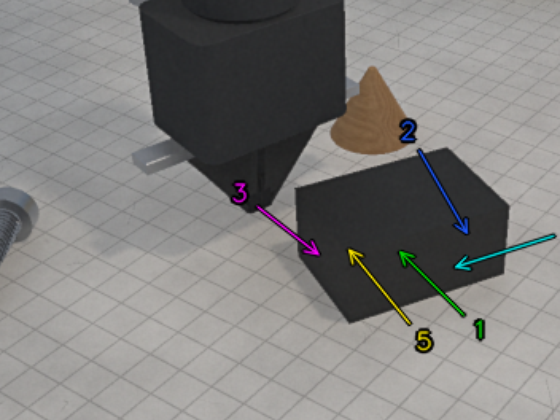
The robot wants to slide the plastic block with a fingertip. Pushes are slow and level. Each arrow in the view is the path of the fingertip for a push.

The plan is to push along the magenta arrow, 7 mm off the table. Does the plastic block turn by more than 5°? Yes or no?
Yes
